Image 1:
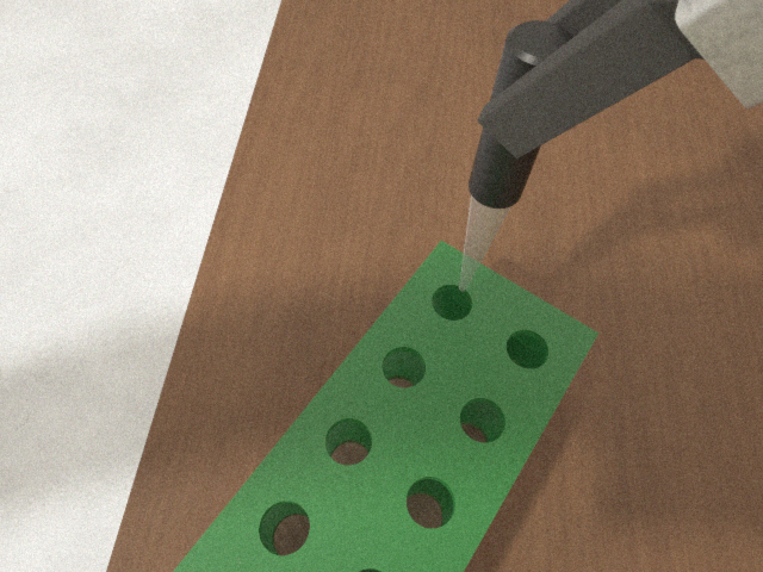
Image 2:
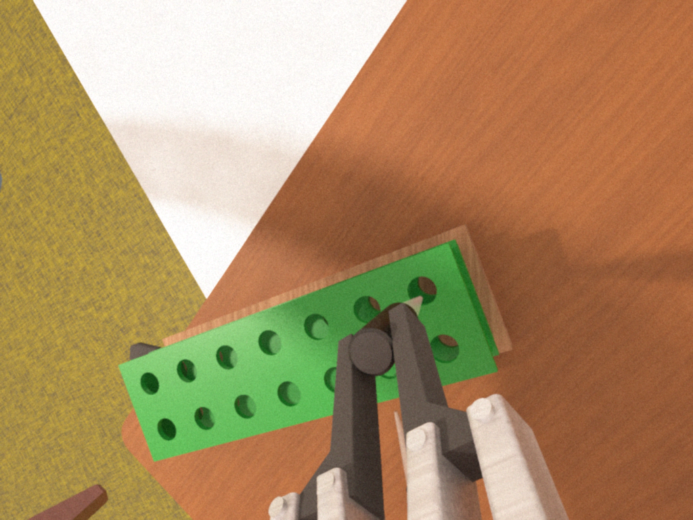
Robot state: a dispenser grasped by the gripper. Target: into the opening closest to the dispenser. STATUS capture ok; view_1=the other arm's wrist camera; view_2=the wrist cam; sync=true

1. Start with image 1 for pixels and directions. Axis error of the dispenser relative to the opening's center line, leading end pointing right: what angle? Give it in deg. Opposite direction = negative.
0
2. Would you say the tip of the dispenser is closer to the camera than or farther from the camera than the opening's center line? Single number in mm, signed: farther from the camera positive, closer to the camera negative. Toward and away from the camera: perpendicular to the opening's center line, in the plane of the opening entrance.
-0.1
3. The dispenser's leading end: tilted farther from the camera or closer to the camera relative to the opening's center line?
Closer
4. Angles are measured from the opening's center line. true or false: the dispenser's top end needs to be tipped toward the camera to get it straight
true
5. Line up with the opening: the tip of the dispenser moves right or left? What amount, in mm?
Left, 1.9 mm
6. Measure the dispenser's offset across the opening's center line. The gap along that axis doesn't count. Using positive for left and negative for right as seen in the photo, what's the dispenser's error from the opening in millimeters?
-1.9 mm
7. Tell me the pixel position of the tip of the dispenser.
(462, 288)
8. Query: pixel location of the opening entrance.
(452, 302)
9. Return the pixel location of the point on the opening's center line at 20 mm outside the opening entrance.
(461, 272)
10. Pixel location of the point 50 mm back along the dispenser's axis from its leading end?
(495, 185)
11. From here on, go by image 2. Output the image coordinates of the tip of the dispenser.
(420, 298)
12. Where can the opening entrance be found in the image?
(422, 291)
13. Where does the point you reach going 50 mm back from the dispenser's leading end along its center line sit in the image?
(399, 321)
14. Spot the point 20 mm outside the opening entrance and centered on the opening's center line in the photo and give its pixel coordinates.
(414, 298)
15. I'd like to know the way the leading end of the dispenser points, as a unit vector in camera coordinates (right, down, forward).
[0.30, -0.09, 0.95]
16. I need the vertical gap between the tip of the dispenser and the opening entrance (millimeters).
11.1 mm
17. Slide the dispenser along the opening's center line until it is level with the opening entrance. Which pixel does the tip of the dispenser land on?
(424, 294)
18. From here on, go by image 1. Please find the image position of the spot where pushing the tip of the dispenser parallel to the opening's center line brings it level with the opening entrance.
(457, 304)
